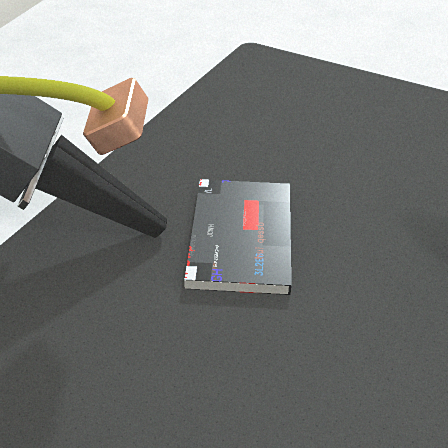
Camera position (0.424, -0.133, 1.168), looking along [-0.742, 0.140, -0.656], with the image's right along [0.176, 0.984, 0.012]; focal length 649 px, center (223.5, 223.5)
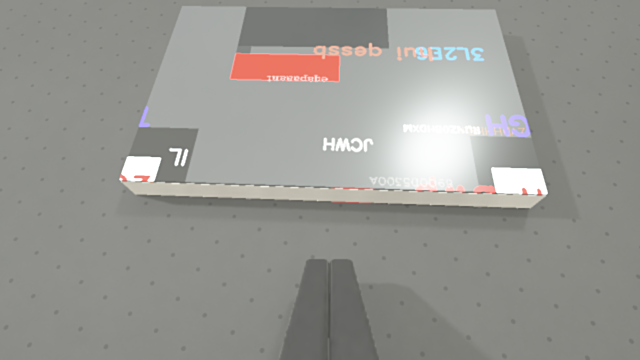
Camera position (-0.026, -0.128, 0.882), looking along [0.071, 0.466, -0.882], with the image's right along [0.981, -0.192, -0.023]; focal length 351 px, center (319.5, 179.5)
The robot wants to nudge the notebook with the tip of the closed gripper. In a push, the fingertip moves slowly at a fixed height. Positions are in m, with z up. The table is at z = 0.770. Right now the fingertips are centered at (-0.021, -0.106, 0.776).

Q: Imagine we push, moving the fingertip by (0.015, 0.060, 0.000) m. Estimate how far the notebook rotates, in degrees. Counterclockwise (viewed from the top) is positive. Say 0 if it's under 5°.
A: 0

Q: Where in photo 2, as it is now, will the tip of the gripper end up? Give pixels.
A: (335, 114)

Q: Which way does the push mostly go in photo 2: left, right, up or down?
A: up
